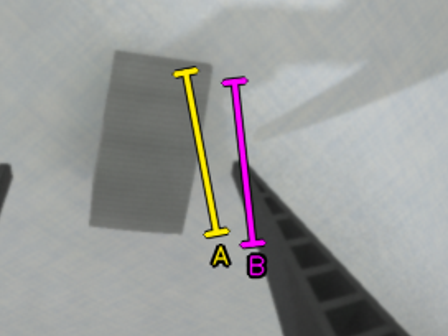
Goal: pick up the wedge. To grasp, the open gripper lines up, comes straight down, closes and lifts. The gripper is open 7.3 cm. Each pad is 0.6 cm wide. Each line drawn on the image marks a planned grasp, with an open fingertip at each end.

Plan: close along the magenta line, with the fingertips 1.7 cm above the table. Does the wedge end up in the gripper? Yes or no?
No
